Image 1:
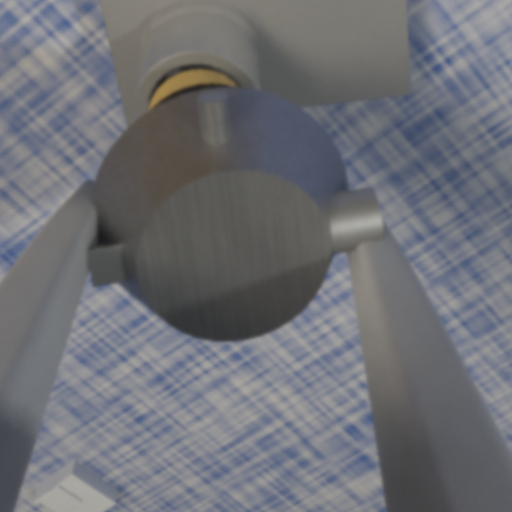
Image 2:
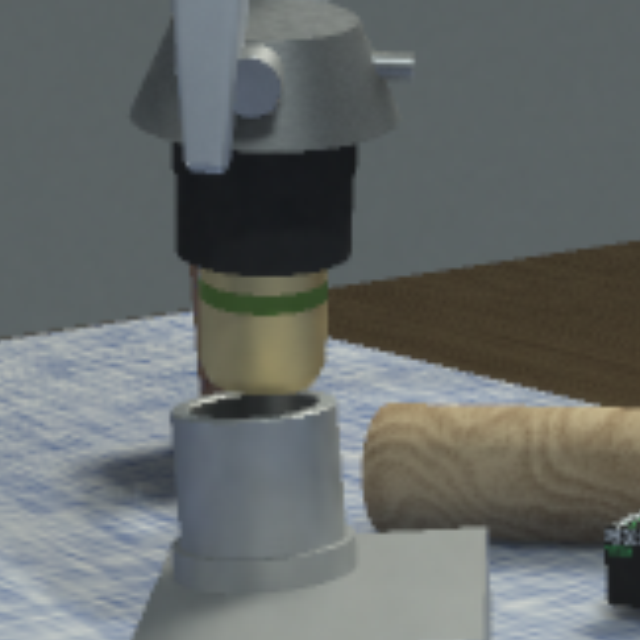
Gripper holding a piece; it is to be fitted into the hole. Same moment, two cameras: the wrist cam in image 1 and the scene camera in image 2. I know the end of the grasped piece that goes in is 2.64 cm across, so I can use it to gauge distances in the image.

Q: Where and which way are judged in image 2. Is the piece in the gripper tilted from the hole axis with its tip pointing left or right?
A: left
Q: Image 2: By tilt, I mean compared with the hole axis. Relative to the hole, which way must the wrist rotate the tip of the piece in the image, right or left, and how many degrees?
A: Right, 4 degrees
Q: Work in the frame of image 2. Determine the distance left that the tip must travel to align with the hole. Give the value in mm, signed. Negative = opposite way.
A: 2
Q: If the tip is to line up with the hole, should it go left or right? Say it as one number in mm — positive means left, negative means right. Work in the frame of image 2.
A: 2
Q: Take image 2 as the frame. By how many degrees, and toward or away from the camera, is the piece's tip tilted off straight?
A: 9 degrees, away from the camera.
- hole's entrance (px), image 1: (197, 108)
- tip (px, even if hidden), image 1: (196, 110)
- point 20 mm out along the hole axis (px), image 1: (194, 145)
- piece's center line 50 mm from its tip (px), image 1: (219, 195)
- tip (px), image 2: (262, 377)
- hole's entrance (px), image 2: (253, 404)
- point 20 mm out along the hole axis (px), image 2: (246, 309)
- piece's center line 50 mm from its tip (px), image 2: (265, 144)
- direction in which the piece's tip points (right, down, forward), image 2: [-0.03, 0.94, 0.35]
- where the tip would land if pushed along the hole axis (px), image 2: (264, 404)
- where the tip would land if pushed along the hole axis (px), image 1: (197, 101)
